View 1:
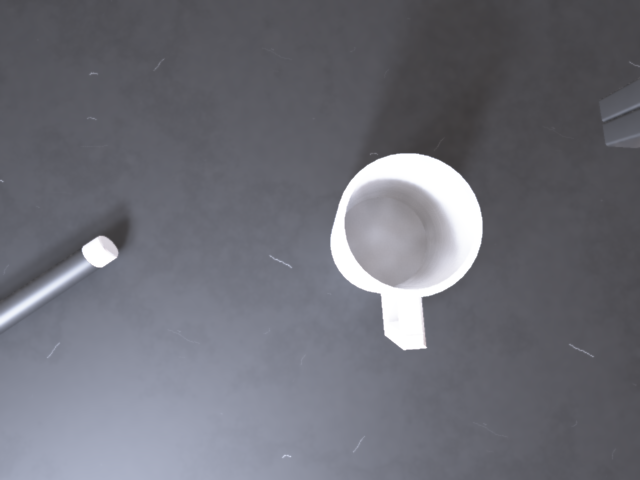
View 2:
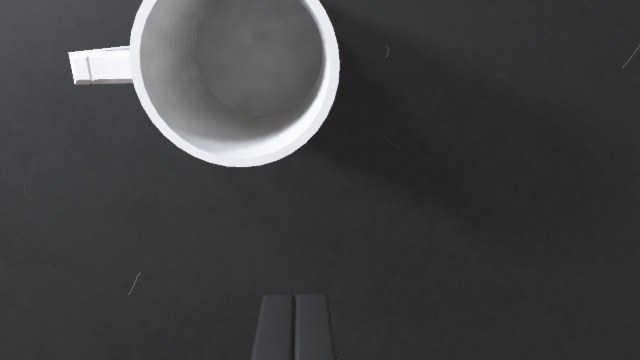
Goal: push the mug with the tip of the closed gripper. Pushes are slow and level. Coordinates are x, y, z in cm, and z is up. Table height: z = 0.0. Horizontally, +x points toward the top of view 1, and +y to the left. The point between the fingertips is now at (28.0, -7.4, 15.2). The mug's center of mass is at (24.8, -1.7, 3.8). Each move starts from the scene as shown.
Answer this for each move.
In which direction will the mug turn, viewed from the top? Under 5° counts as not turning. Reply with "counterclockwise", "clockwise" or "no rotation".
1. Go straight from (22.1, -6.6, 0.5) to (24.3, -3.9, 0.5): counterclockwise
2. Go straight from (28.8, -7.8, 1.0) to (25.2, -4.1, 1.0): clockwise
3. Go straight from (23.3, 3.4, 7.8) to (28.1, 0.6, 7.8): clockwise
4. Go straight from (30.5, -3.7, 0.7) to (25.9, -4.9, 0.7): clockwise
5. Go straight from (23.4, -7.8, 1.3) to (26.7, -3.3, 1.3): counterclockwise
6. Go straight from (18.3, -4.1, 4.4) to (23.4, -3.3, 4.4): counterclockwise
